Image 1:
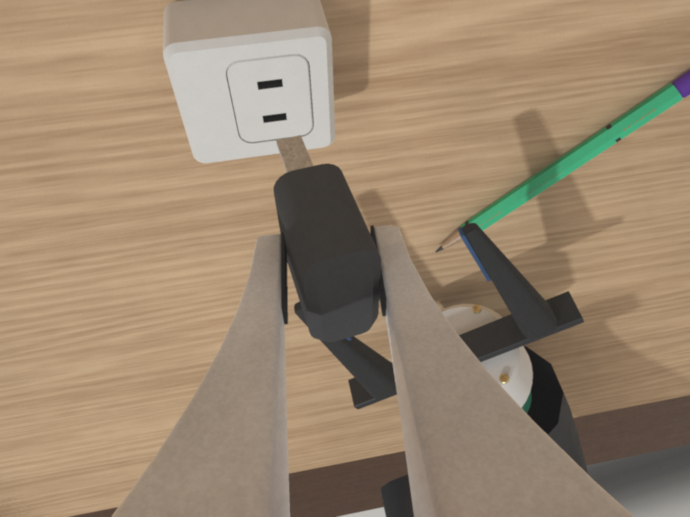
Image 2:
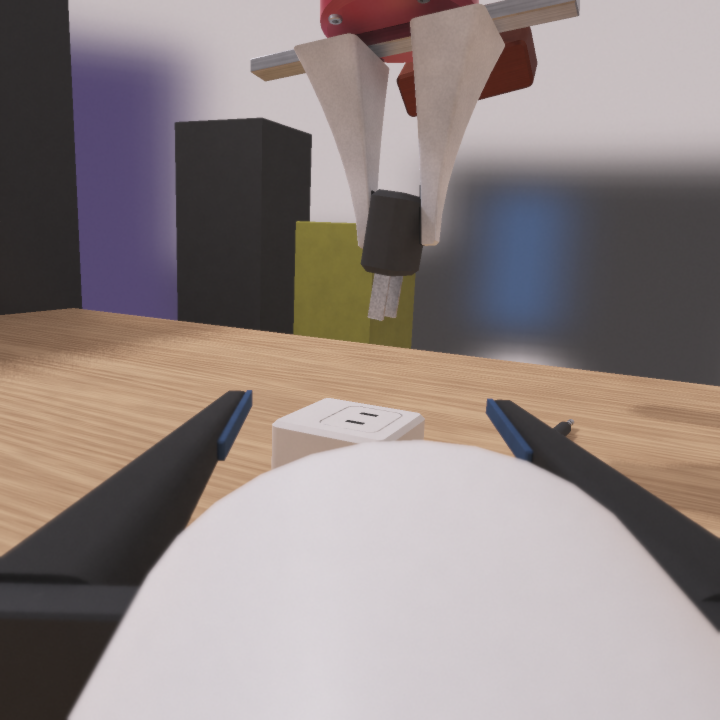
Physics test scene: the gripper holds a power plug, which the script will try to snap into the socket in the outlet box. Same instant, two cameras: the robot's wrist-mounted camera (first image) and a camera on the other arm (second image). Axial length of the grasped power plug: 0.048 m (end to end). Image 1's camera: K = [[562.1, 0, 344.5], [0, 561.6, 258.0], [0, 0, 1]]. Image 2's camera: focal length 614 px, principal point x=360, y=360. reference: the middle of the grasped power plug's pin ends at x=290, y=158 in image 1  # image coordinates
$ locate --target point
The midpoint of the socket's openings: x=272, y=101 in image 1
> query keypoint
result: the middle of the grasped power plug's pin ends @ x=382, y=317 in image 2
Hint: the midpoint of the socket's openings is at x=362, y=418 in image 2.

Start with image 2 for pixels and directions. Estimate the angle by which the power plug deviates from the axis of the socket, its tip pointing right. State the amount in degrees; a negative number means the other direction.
-7

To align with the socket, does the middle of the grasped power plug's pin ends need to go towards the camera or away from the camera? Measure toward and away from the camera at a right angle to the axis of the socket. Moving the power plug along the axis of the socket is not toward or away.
Towards

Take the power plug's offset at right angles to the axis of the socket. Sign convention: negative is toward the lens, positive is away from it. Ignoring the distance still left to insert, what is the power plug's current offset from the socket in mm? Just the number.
9.2

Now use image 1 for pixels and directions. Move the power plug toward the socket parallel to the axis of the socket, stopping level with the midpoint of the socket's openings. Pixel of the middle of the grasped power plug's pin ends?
x=274, y=70

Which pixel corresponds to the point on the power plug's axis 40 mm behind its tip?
x=335, y=276

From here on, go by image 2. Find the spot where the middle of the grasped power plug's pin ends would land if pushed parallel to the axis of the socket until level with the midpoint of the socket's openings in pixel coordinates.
x=377, y=412

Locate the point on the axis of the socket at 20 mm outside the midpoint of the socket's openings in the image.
x=364, y=369

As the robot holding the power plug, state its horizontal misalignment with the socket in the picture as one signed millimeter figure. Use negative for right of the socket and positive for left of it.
-6.0 mm

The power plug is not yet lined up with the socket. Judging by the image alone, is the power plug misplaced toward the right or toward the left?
Toward the right

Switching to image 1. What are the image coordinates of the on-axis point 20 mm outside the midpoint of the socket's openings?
x=279, y=143

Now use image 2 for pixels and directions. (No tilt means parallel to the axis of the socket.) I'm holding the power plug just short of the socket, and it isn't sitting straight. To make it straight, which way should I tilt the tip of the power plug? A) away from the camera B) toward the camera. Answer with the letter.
B

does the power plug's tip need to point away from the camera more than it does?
no
